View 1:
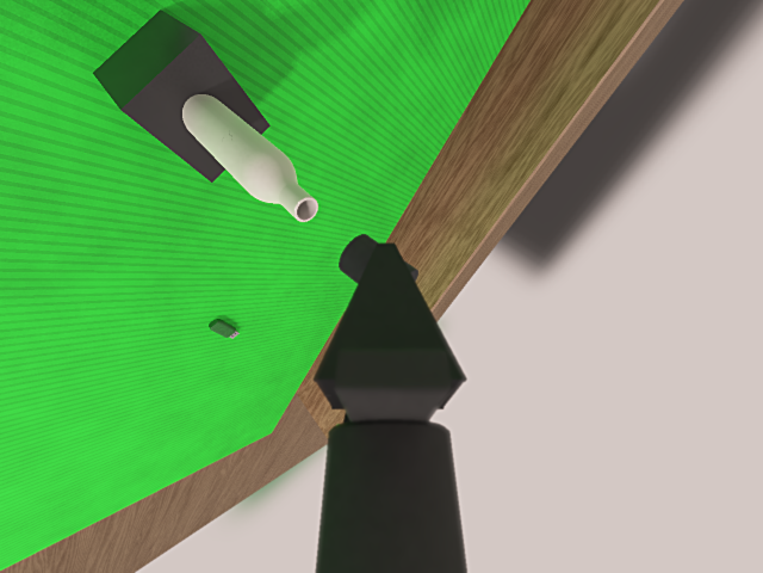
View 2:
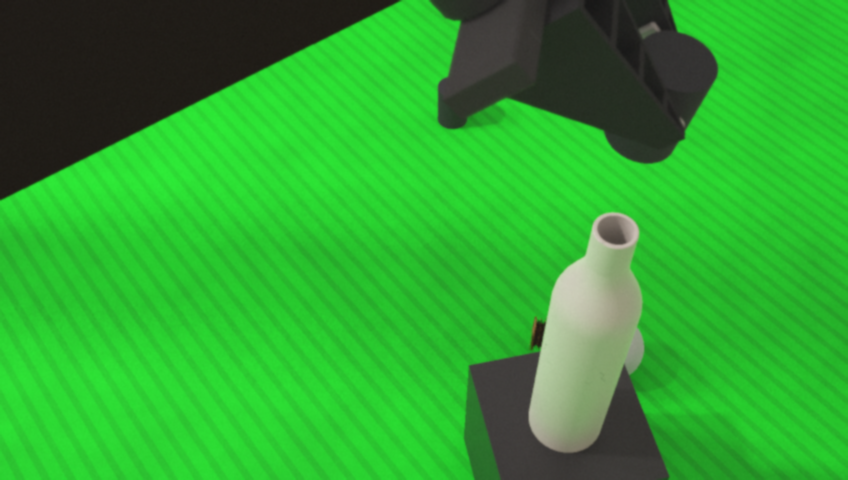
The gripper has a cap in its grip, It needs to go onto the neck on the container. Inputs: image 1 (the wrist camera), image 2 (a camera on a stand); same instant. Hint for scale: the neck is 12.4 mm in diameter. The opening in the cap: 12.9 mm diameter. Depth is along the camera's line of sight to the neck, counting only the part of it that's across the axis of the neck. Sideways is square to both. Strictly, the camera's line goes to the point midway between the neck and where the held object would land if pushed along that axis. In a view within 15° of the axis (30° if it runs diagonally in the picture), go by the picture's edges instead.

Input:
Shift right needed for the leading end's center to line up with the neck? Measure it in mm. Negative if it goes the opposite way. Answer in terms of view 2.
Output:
0.6
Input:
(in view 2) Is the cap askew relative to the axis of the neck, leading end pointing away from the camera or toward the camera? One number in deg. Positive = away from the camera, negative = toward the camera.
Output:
3
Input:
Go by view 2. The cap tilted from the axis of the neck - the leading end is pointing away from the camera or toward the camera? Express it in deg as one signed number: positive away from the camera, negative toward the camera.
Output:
3
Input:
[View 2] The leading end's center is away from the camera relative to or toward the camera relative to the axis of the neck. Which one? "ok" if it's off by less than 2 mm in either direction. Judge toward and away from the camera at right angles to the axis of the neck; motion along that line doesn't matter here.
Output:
ok
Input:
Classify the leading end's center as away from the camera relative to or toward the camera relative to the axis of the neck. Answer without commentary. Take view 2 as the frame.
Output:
Away
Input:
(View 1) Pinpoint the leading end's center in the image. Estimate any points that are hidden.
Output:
[354, 252]
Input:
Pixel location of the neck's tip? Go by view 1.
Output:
[306, 210]
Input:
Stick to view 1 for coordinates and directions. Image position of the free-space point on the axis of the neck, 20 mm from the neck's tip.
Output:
[332, 233]
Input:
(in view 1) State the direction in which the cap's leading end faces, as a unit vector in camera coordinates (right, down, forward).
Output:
[-0.76, -0.57, 0.31]
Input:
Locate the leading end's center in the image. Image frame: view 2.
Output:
[639, 134]
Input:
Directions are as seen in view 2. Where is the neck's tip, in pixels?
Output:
[616, 230]
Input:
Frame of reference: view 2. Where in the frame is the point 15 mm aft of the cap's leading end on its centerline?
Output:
[661, 92]
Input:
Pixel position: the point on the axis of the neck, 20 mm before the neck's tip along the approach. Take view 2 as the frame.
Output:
[629, 181]
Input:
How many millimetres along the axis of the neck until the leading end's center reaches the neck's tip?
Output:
35.4 mm
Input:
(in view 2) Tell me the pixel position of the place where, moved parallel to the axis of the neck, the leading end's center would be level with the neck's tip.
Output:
[614, 226]
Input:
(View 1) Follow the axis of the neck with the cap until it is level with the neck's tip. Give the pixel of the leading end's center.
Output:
[305, 208]
